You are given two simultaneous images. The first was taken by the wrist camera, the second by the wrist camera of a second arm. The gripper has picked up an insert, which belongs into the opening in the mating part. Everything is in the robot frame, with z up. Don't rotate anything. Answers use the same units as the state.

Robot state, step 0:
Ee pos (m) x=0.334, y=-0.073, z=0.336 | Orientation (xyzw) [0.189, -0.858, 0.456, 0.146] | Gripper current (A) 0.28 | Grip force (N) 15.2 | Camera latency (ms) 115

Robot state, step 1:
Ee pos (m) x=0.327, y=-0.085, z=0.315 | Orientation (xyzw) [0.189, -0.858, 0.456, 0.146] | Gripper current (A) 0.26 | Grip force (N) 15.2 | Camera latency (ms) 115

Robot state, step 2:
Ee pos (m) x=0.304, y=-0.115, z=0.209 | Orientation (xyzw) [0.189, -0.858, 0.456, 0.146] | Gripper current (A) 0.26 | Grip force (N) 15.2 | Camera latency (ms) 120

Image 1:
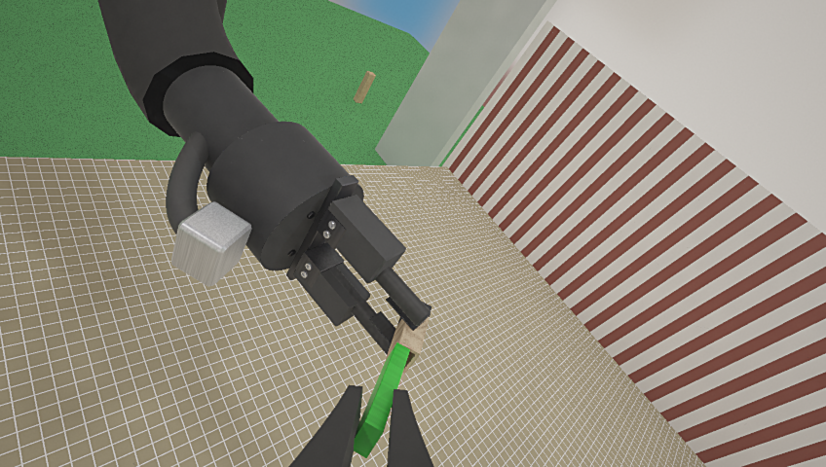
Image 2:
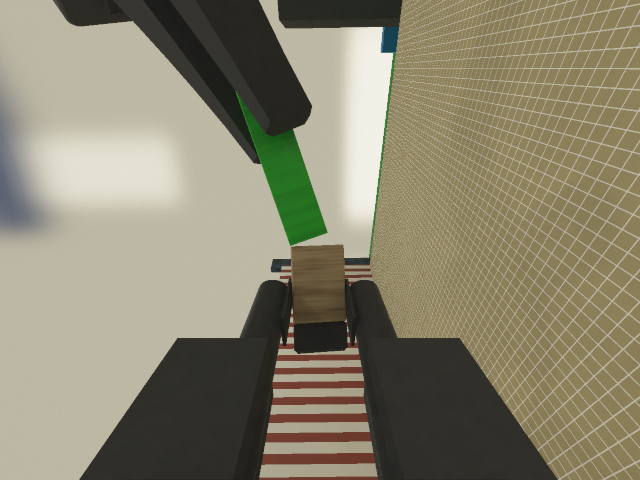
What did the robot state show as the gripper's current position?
x=0.304, y=-0.115, z=0.209
